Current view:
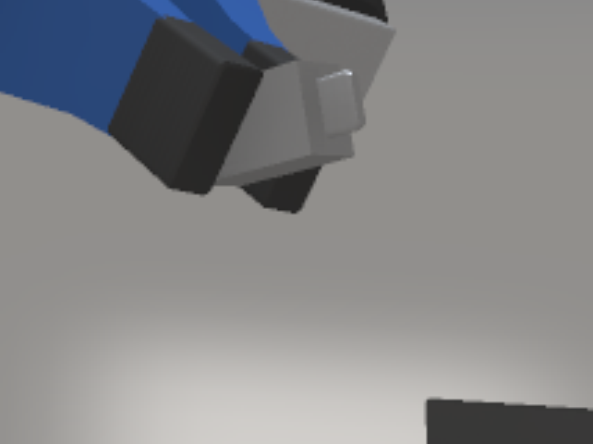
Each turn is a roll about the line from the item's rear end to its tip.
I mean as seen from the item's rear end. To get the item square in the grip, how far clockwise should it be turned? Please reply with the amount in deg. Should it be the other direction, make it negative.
-7
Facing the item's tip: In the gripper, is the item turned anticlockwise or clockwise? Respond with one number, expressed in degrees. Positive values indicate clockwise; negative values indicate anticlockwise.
-7
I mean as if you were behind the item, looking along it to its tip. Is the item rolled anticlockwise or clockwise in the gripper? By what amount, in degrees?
7° clockwise
